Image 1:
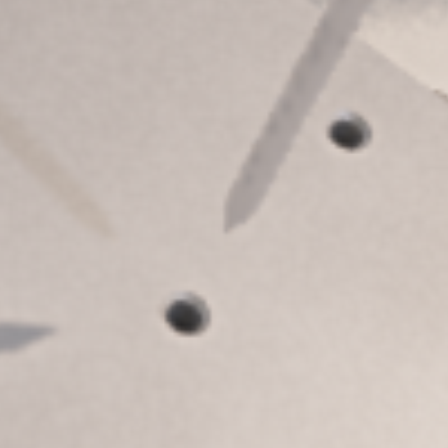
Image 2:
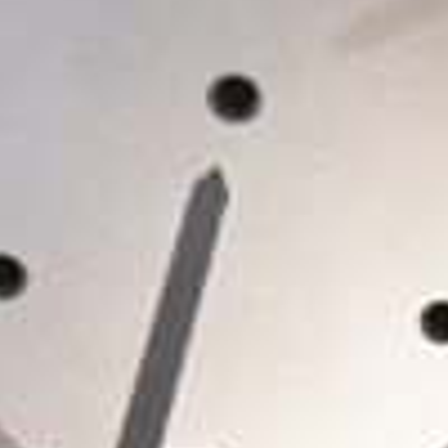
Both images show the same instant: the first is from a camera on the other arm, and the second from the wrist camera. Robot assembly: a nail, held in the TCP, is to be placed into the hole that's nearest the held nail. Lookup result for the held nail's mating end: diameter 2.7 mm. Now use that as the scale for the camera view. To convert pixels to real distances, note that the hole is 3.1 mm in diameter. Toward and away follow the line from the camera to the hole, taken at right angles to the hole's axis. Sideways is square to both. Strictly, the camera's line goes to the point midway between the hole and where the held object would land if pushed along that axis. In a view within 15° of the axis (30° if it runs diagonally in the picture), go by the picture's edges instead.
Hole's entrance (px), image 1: (185, 313)
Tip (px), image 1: (226, 231)
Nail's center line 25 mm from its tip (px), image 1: (328, 42)
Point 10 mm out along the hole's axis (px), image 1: (218, 249)
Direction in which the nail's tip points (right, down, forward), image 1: [-0.25, 0.50, 0.83]
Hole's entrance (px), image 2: (235, 98)
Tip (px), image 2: (217, 167)
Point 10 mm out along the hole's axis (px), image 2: (218, 153)
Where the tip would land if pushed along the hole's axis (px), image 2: (237, 98)
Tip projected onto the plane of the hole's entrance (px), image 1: (185, 311)

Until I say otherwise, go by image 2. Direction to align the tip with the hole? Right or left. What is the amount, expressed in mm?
0 mm

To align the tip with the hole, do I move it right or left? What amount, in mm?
0 mm

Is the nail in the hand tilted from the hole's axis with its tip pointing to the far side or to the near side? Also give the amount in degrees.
Near side, 1°
